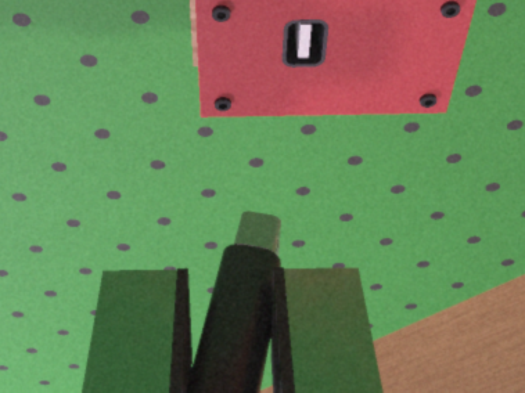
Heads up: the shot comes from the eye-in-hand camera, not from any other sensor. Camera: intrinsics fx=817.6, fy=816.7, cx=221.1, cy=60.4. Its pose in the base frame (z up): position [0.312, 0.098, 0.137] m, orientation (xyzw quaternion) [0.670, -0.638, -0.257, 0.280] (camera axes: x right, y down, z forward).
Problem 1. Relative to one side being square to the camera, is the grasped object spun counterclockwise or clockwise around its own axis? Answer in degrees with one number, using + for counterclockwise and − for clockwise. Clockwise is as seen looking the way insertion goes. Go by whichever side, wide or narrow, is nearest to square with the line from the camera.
7
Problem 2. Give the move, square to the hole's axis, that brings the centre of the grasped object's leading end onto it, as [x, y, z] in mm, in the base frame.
[9.6, -11.1, 0.0]
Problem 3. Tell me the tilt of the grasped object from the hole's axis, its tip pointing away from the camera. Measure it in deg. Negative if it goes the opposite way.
7
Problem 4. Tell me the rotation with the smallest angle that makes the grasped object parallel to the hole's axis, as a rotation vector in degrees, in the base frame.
[13, -5, 0]
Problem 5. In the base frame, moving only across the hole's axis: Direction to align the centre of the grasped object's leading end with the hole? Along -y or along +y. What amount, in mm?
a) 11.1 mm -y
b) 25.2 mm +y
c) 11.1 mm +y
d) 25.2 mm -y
a
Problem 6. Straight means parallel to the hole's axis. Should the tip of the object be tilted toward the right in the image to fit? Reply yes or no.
no
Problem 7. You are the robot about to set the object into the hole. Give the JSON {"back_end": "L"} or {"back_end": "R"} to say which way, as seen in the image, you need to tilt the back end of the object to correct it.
{"back_end": "R"}
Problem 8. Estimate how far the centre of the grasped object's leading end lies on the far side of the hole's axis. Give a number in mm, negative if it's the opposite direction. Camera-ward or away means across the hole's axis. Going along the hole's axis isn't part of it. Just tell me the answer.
7.6
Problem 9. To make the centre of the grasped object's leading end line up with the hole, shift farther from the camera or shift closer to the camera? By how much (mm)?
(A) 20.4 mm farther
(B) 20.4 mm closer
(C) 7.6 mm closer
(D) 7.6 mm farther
C
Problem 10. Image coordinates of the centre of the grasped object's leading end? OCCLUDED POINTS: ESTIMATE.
(260, 233)
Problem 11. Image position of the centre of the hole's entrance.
(304, 44)
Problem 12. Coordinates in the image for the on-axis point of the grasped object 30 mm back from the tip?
(228, 373)
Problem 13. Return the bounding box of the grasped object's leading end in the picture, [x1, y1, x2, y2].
[240, 208, 281, 257]
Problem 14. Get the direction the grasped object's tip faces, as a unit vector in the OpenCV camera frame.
[0.21, -0.61, 0.76]
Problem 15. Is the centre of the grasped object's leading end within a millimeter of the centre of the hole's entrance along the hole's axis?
no
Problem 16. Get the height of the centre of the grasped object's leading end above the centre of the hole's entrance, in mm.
43.6 mm
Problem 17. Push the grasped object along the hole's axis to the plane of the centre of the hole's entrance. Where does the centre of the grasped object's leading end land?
(251, 72)
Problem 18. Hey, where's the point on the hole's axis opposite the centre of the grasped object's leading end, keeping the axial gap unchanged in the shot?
(324, 205)
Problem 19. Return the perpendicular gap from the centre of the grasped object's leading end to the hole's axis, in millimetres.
14.7 mm
